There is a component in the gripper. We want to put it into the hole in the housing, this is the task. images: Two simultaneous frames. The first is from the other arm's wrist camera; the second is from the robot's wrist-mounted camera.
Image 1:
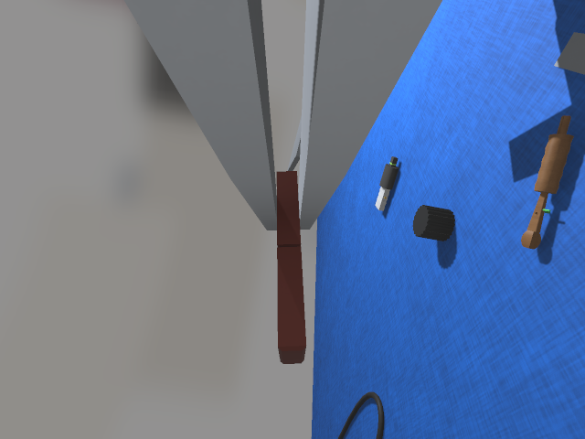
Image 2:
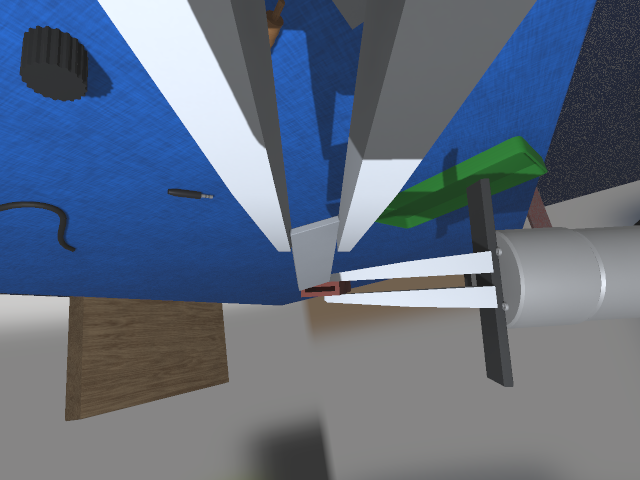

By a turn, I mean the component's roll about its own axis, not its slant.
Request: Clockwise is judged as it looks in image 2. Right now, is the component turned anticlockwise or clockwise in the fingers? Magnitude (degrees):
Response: Anticlockwise, 18 deg
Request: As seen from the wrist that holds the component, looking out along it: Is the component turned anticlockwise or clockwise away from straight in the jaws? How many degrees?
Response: Anticlockwise, 18 deg
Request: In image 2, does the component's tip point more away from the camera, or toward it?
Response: Away
